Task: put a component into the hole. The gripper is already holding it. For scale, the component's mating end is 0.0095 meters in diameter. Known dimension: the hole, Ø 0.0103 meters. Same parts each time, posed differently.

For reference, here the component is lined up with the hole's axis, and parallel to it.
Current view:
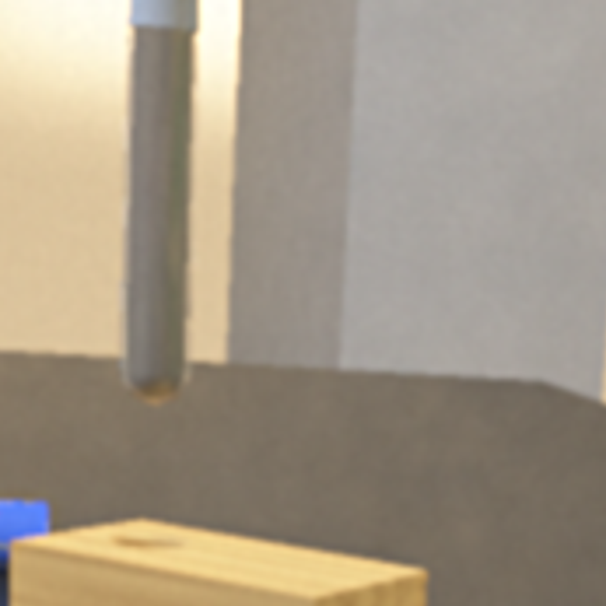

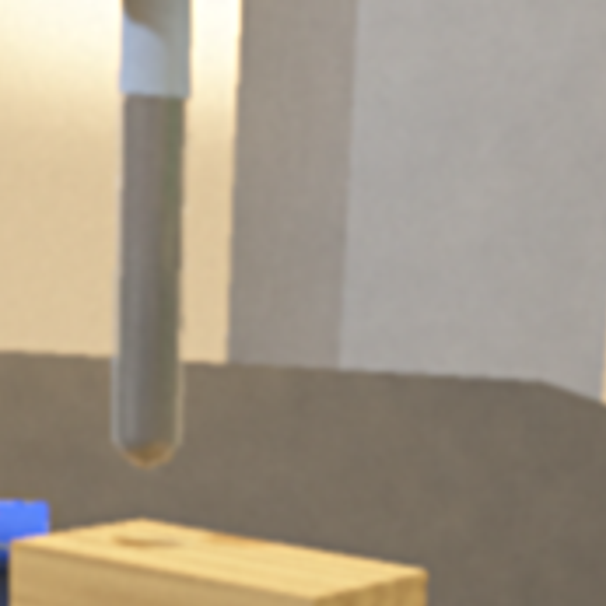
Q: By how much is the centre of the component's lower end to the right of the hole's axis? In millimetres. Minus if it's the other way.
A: -0.9
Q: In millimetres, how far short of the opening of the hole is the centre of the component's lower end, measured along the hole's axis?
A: 10.7 mm

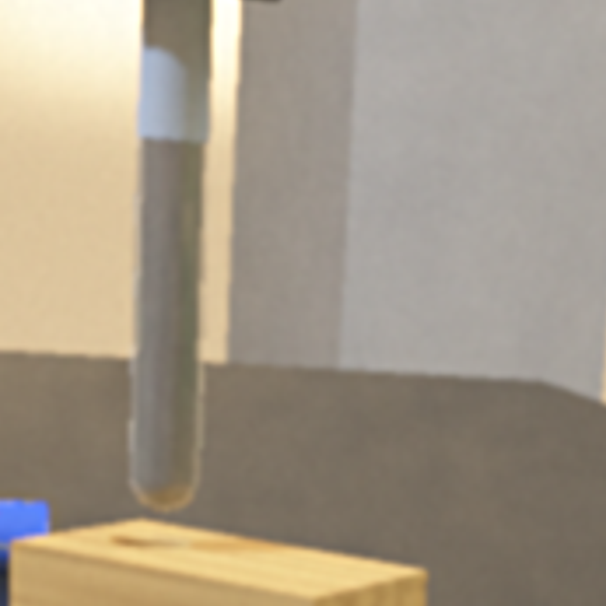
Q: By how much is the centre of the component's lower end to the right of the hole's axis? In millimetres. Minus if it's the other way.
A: 1.6
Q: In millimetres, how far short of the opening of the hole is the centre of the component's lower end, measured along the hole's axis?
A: 5.3 mm

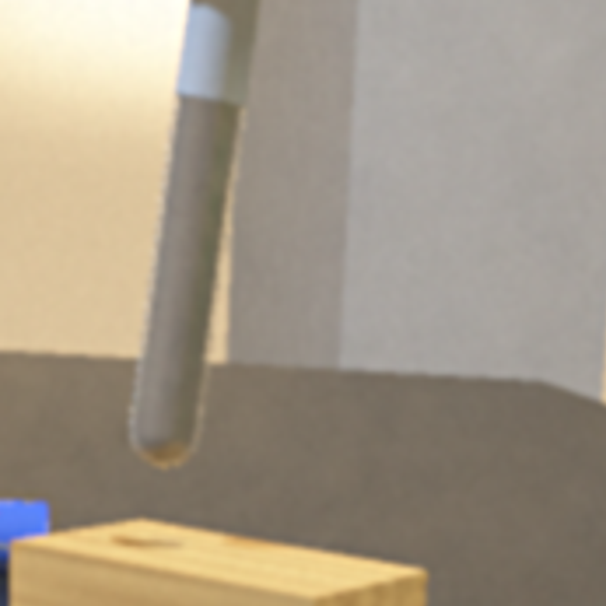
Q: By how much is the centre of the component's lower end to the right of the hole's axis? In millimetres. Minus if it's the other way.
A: 1.0
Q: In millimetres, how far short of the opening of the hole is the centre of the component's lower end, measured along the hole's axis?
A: 11.1 mm

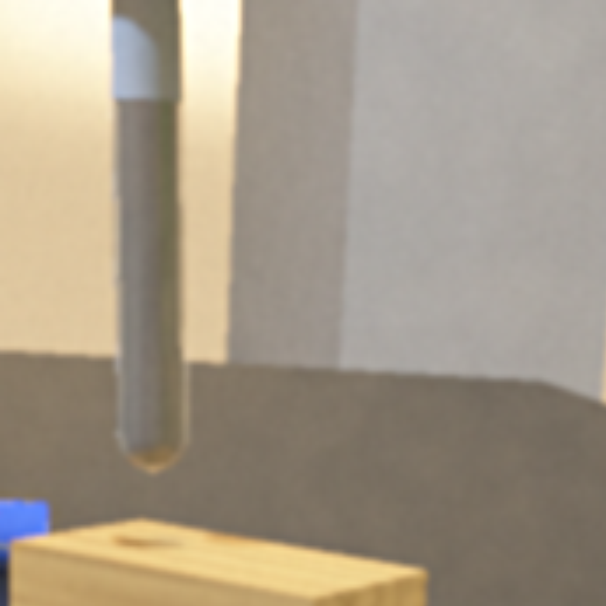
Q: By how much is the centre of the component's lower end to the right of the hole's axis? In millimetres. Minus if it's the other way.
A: 0.1
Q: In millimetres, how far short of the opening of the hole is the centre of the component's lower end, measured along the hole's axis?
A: 10.1 mm

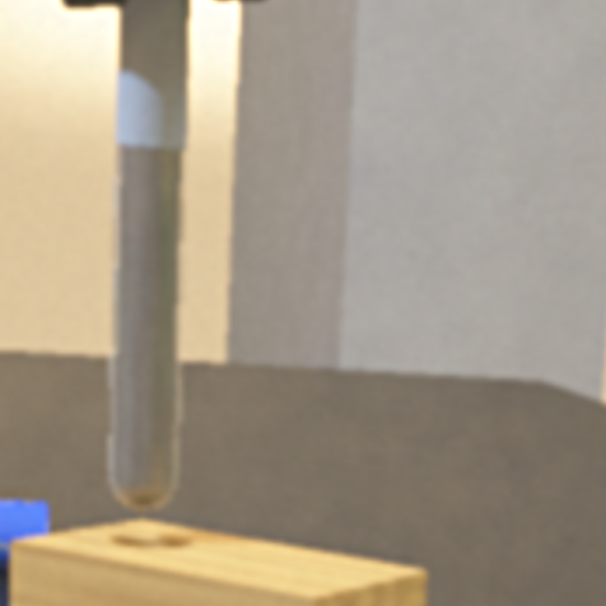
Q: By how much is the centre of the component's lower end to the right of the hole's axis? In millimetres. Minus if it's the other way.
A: -1.2
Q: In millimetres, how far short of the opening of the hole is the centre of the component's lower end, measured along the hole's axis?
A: 4.2 mm
